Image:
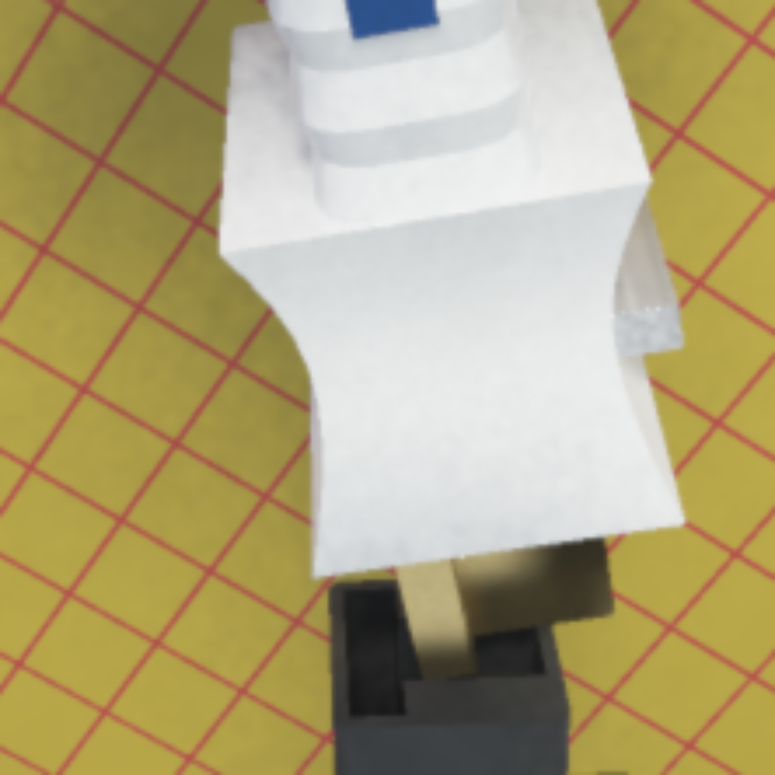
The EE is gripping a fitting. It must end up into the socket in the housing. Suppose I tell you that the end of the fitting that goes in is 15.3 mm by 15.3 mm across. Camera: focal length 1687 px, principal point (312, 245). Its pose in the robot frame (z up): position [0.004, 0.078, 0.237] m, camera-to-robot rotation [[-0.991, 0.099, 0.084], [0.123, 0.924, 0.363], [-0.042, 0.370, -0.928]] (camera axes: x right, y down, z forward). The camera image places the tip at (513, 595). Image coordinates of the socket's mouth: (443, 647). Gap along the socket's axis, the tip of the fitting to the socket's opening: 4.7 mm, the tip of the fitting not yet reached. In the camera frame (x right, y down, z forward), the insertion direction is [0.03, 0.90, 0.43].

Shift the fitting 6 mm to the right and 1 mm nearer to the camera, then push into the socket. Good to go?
Not yet. That move goes the wrong way. Swing the fitting's back end 8° to the right and 11° further from the camera, pivoting on its tip. Shift the fitting 6 mm to the left and 1 mm nearer to the camera. Then guide it straight in.

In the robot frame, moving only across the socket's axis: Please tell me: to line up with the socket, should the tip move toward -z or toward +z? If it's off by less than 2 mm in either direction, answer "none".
none

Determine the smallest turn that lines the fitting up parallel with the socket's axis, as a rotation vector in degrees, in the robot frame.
[10, -2, -9]

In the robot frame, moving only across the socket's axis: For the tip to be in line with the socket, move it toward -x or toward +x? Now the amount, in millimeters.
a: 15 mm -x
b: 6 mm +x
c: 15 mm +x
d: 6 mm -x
b

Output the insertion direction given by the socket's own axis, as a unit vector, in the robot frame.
[0.09, 0.99, -0.07]

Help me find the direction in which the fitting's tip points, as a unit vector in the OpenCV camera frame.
[0.20, 0.79, 0.58]

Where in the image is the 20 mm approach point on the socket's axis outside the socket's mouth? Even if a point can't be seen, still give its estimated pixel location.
(443, 436)

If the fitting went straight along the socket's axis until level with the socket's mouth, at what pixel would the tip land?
(512, 642)
